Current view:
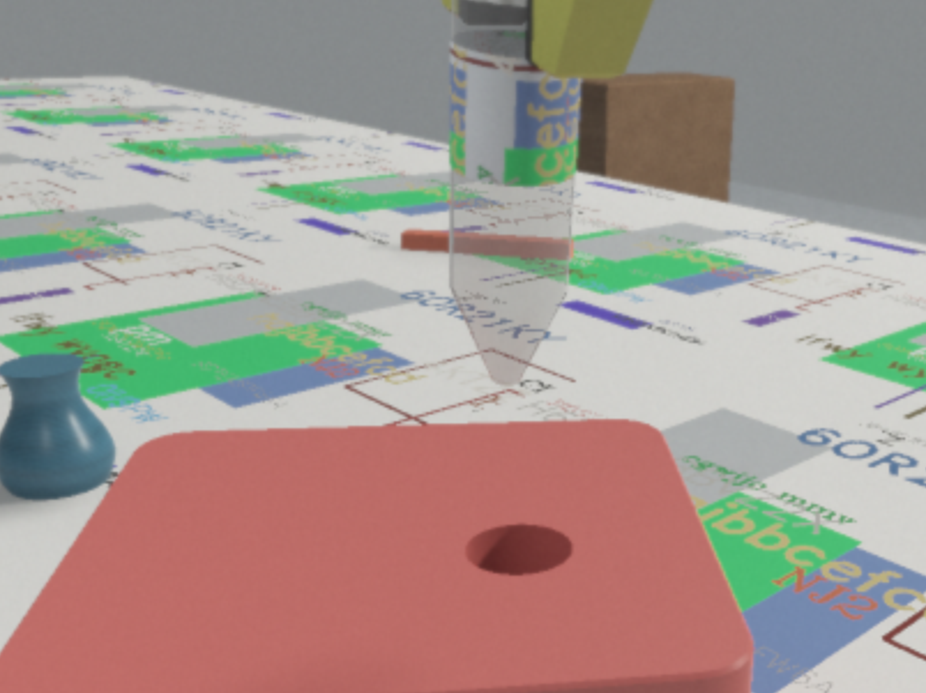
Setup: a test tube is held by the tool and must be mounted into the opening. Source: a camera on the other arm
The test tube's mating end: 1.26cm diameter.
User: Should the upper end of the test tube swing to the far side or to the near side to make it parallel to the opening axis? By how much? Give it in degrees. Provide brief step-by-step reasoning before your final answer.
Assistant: If it were straight, the test tube would be seen about 70° from end-on
It's seen about 62° from end-on
Its upper end leans 70 - 62 = 8° to the near side, so its tip points to the far side
=> 8° to the far side

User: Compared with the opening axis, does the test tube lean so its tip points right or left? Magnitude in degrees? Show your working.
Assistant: Tip at [505, 379]
30 mm back along its center line: [515, 115]
If it were straight, that would be at [502, 106]
The difference has a component of 12.4 px right
At about 9.96 px/mm, that's 12.4 / 9.96 = 1.2 mm
Its upper end leans asin(1.2 / 30) = 2° that way, so its tip points left
=> 2° left

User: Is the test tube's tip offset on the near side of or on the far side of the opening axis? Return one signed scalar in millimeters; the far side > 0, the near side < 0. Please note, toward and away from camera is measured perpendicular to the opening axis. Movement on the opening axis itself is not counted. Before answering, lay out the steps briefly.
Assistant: Tip at [505, 379], opening at [519, 548]
Gap along the axis ≈ 26.2 mm
Pushed straight in, it lands at [508, 583]
Its miss has a component of 34.9 px to the near side
Scale that way ≈ 3.93 px/mm
Offset = 34.9 / 3.93 = 8.9 mm
=> -8.9

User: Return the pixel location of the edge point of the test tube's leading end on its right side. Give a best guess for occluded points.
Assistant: [520, 379]

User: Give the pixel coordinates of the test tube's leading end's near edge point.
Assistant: [505, 385]

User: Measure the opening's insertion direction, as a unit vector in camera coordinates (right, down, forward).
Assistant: [-0.05, 0.94, 0.34]

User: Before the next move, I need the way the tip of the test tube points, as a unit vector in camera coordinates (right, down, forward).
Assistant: [-0.11, 0.88, 0.47]

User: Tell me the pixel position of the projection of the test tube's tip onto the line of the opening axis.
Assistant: [517, 354]

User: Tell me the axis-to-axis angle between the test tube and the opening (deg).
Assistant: 9
